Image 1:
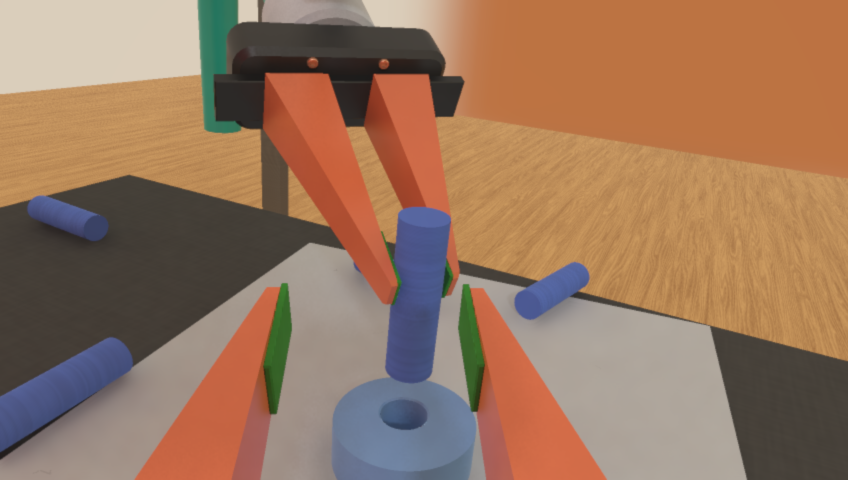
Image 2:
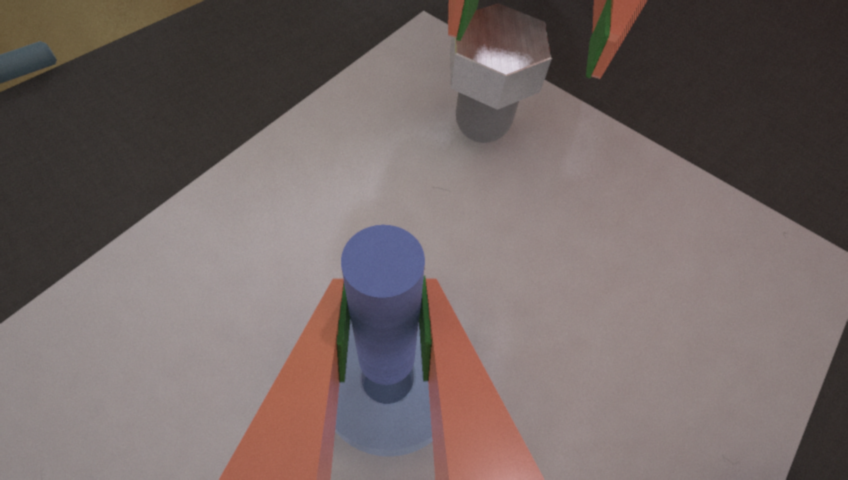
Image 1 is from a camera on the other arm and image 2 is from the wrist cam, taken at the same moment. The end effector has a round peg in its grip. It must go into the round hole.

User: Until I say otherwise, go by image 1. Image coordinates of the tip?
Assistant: [408, 368]
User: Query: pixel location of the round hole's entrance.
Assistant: [404, 412]
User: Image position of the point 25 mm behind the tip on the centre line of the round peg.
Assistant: [414, 314]
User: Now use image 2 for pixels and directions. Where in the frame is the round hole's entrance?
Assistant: [387, 376]
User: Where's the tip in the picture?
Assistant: [386, 356]
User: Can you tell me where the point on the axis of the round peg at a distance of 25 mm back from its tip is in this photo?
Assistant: [385, 328]
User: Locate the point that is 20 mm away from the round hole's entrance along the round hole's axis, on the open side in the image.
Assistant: [387, 361]
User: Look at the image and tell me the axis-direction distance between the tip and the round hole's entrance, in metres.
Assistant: 0.0224 m
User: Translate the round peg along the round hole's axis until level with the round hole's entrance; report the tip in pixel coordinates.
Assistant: [387, 374]
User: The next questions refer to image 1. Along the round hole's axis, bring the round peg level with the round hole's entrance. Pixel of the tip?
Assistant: [405, 414]
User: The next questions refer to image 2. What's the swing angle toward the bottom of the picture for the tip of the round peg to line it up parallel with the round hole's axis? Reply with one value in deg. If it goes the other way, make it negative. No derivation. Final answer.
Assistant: -3
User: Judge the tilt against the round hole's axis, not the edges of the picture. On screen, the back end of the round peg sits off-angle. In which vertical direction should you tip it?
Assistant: Down
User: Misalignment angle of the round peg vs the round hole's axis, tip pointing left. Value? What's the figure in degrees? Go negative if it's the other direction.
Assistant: 0
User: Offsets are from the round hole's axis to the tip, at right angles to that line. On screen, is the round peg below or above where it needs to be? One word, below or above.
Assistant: above
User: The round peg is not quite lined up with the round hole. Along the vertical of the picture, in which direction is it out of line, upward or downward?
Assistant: Upward
